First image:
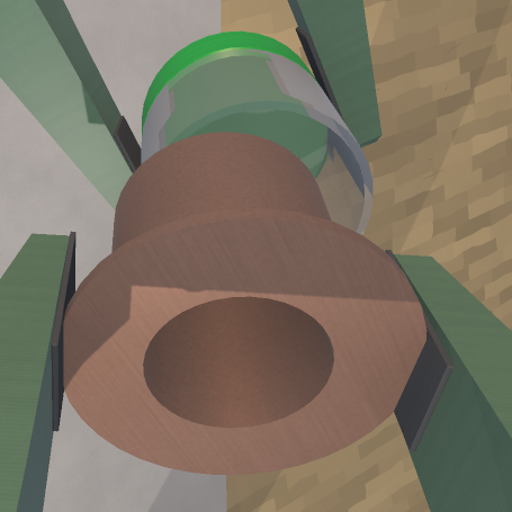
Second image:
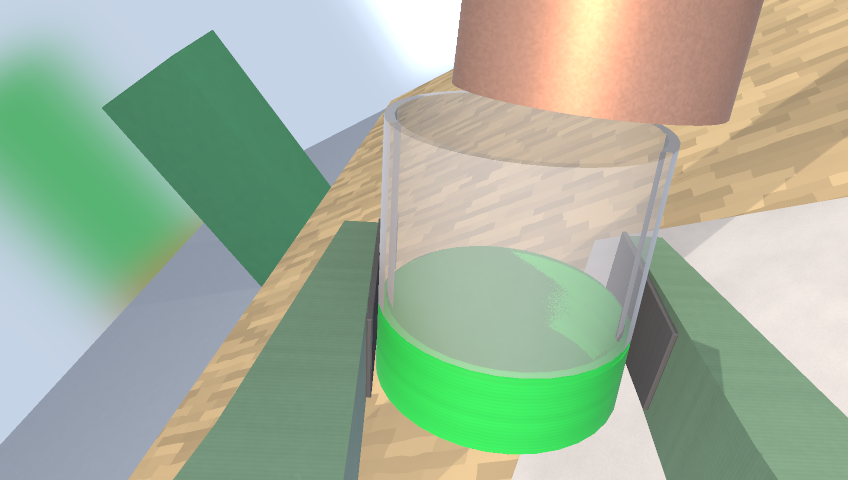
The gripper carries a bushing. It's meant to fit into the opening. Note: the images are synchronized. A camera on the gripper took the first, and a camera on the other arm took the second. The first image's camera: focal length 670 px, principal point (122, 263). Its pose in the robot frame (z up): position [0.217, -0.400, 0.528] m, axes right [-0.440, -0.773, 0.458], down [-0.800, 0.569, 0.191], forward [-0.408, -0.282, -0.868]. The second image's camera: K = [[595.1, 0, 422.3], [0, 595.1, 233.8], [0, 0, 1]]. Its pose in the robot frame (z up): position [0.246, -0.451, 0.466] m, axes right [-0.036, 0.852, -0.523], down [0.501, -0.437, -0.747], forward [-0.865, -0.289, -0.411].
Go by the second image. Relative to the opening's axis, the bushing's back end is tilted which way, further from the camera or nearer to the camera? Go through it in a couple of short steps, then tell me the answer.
If it were straight, the bushing would be seen about 79° from end-on
It's seen about 84° from end-on
Its back end leans 84 - 79 = 5° further from the camera, so its leading end points nearer to the camera
Answer: Further

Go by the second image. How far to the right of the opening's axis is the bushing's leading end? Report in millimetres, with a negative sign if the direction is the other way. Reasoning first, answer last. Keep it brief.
Leading end at (584, 96), opening at (528, 120)
Gap along the axis ≈ 4.3 mm
Pushed straight in, it lands at (578, 128)
Its miss has a component of 51.2 px to the right
Scale that way ≈ 7.46 px/mm
Offset = 51.2 / 7.46 = 6.9 mm
Answer: 6.9

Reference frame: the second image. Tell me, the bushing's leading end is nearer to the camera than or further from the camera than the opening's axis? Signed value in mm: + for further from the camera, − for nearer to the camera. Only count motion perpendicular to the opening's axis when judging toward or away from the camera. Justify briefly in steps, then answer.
The second image: leading end at (584, 96), opening at (528, 120)
The first image: leading end at (217, 226), opening at (255, 211)
Let g be the gap along the axis, d the offset away from the second image's camera, and s the offset to the right in the second image
s ≈ 6.9 mm
In the second image it looks 3.8 mm out along the axis: 0.97 g + 0.23 d - 0.01 s = 3.8
In the first image it looks 0.6 mm out along the axis: 0.51 g + 0.86 d - 0.08 s = 0.6
Solving: g = 4.3 mm, d = -1.2 mm
Answer: -1.2
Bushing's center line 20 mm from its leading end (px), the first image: (228, 304)
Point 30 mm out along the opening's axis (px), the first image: (286, 318)
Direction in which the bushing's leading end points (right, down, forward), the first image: [0.03, -0.62, 0.79]
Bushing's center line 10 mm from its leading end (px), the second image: (600, 16)
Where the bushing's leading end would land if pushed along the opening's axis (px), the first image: (215, 213)
